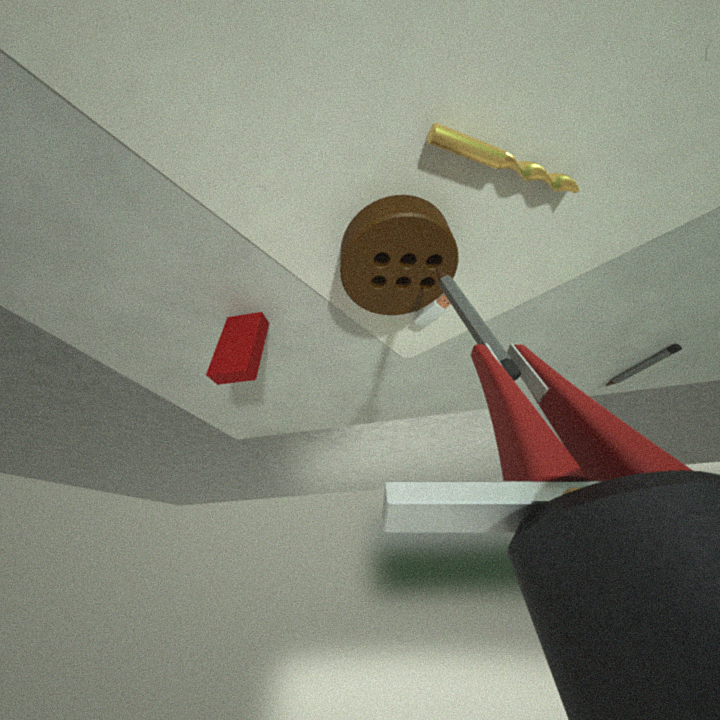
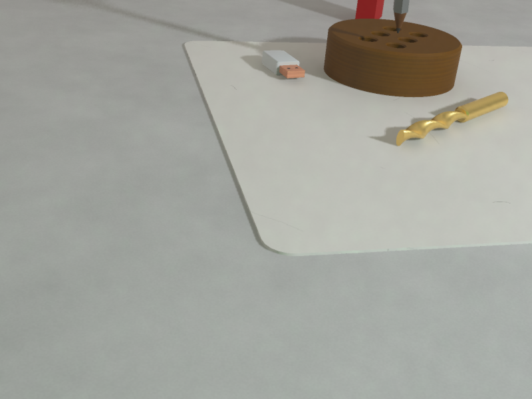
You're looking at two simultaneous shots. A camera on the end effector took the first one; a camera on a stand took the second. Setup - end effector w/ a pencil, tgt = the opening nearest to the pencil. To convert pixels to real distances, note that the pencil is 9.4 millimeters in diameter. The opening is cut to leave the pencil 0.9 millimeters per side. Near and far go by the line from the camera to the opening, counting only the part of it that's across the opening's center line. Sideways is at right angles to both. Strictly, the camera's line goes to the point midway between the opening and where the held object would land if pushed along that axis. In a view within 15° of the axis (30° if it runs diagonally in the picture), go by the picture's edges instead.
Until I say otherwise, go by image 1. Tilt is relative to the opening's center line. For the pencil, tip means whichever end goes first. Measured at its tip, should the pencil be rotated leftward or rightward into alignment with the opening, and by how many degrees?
Rightward, 10°
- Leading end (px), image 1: (436, 268)
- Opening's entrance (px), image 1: (434, 262)
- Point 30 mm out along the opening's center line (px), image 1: (443, 290)
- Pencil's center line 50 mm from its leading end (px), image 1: (471, 318)
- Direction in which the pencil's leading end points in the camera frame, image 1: [-0.23, -0.78, 0.59]
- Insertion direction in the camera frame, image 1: [-0.03, -0.80, 0.59]
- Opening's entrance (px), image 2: (395, 45)
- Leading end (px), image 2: (397, 32)
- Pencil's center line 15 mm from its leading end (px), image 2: (400, 9)
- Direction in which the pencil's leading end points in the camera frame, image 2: [0.01, 0.79, 0.61]
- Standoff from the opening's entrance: 7.5 mm
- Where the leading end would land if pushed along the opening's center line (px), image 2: (395, 45)
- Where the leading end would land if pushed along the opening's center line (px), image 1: (434, 262)
